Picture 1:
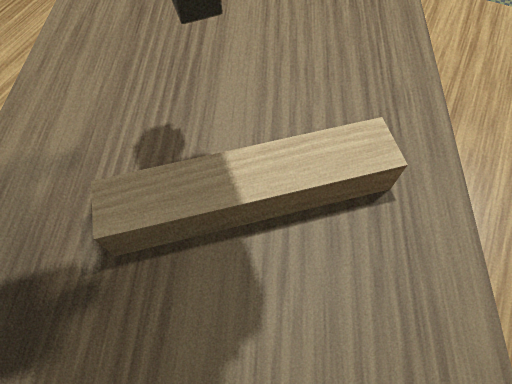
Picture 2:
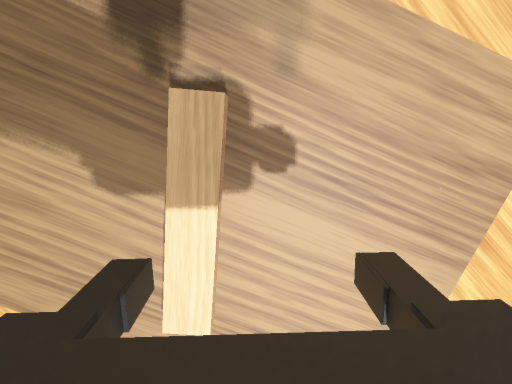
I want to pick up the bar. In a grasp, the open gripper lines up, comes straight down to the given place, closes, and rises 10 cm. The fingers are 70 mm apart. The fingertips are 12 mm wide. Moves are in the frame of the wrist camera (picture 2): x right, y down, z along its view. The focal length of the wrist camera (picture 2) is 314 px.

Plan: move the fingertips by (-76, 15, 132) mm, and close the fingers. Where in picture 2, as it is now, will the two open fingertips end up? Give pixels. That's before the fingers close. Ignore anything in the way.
(110, 247) and (201, 245)

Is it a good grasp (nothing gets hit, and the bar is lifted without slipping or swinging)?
No

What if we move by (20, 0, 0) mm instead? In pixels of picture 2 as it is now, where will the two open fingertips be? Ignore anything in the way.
(211, 273) and (411, 267)

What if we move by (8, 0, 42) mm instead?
(199, 250) and (343, 246)

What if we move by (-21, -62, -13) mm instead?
(69, 82) and (298, 77)

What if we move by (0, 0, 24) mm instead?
(171, 258) and (336, 254)

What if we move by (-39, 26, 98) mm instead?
(141, 275) and (248, 272)

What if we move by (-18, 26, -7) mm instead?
(91, 359) and (305, 353)

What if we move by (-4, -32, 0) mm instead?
(142, 182) and (343, 177)

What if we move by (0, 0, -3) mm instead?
(150, 275) and (356, 269)
